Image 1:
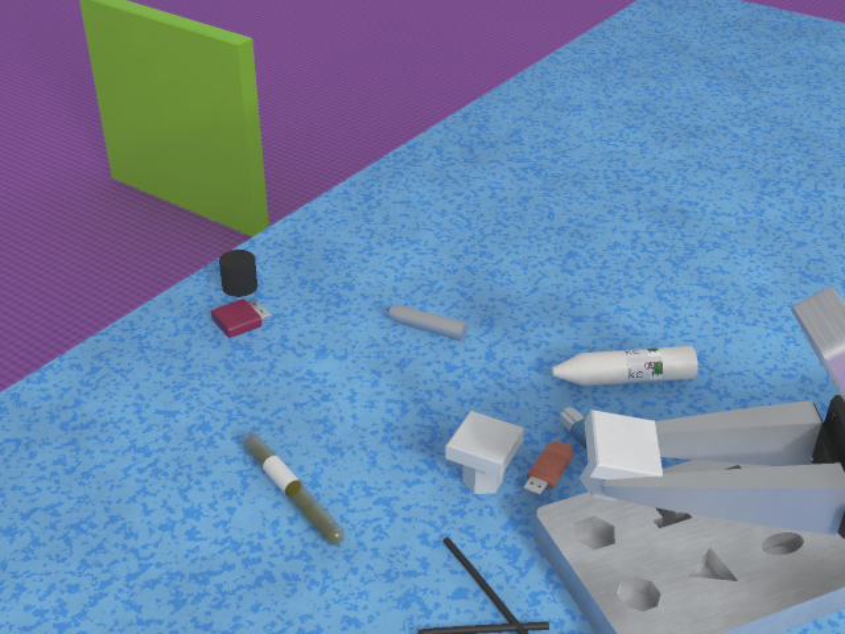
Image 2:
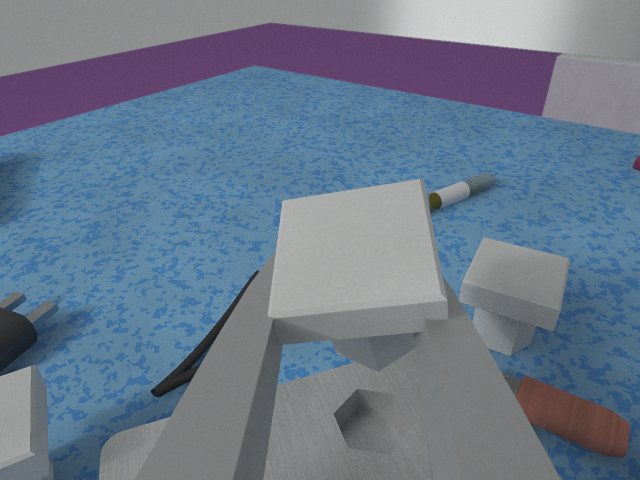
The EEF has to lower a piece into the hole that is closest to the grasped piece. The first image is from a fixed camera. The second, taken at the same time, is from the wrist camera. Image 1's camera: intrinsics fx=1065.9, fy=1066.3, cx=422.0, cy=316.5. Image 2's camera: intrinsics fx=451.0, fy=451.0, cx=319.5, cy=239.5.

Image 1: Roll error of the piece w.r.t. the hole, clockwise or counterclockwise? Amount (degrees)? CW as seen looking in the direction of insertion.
Clockwise, 23°
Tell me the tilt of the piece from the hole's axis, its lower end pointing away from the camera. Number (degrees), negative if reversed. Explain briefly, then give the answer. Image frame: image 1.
Lower end at (600, 482)
30 mm back along its center line: (620, 452)
If it were straight, that would be at (606, 443)
The difference has a component of 4.9 px closer to the camera
At about 1.24 px/mm, that's 4.9 / 1.24 = 4.0 mm
Its back end leans asin(4.0 / 30) = 8° that way, so its lower end points farther from the camera
Answer: 8
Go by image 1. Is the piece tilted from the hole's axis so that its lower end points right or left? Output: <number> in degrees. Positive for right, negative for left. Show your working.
Lower end at (600, 482)
30 mm back along its center line: (620, 452)
If it were straight, that would be at (606, 443)
The difference has a component of 15.1 px right
At about 1.88 px/mm, that's 15.1 / 1.88 = 8.0 mm
Its back end leans asin(8.0 / 30) = 15° that way, so its lower end points left
Answer: -15
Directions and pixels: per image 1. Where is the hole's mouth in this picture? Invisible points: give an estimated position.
(594, 532)
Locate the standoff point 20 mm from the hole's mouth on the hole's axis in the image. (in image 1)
(598, 508)
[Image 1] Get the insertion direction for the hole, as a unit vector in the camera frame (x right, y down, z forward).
[-0.01, 0.81, 0.58]
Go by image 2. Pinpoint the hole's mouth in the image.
(372, 419)
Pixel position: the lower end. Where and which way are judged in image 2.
(376, 331)
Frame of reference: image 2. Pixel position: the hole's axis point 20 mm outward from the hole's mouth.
(374, 380)
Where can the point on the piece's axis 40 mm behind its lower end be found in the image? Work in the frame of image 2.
(351, 240)
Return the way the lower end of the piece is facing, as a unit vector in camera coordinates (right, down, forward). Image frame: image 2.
[0.23, 0.67, 0.71]
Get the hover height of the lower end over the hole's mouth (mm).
40.6 mm
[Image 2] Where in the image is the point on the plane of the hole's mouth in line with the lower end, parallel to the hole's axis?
(371, 417)
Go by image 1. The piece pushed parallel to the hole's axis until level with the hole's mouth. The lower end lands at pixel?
(593, 533)
